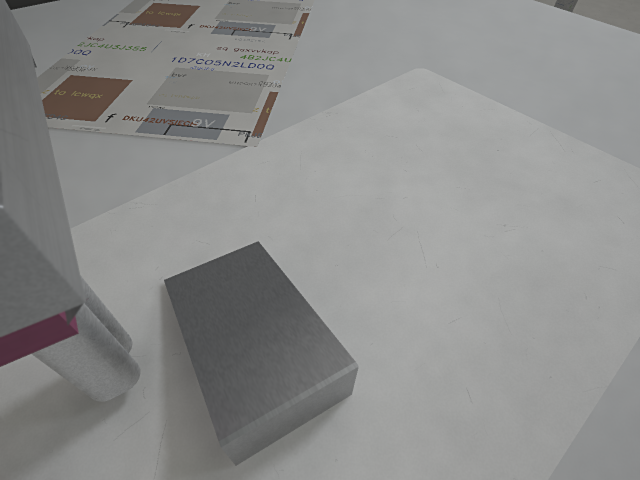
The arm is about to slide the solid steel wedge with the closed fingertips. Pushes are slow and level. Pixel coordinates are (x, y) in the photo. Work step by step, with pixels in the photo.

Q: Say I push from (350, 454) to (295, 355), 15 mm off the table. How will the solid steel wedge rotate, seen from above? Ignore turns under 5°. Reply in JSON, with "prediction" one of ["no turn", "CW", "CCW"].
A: Center of mass: (258, 346)
Looking along the push, its line passes 11 mm right of the center of mass.
Pushing on the right turns it counterclockwise.
Answer: {"prediction": "CCW"}
